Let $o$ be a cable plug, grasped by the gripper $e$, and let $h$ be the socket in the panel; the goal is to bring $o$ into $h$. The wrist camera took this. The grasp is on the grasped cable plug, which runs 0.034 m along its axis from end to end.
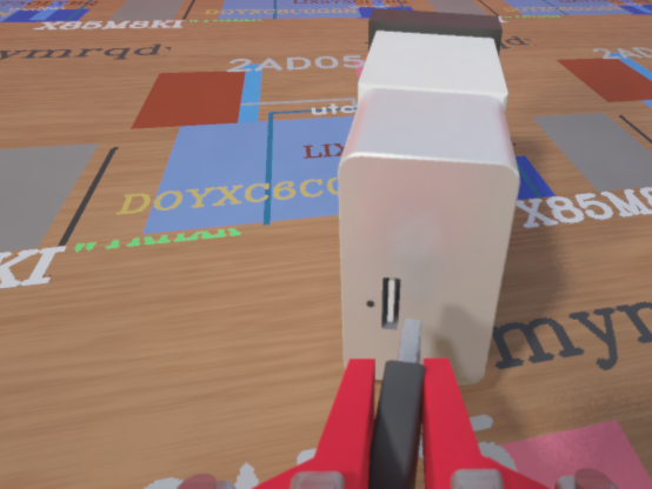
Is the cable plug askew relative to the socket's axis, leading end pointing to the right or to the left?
right
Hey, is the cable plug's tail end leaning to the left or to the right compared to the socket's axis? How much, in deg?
left, 4°
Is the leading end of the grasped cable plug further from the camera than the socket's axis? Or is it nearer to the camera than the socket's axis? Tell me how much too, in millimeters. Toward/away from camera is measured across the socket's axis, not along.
further, 0.2 mm
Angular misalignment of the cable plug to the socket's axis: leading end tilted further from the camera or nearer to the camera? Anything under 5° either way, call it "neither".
nearer
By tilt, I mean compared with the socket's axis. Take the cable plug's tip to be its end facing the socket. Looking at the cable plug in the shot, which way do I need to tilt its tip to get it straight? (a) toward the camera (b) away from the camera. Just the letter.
b
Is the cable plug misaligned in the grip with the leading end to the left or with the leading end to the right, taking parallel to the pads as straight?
right
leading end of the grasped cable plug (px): [412, 340]
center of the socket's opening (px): [390, 304]
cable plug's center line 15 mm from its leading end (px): [402, 407]
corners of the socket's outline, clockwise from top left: [382, 277], [400, 278], [398, 329], [381, 328]
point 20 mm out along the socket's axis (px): [382, 377]
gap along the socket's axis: 9.9 mm
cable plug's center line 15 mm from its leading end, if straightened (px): [408, 402]
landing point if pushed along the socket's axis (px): [414, 306]
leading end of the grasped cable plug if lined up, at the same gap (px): [386, 338]
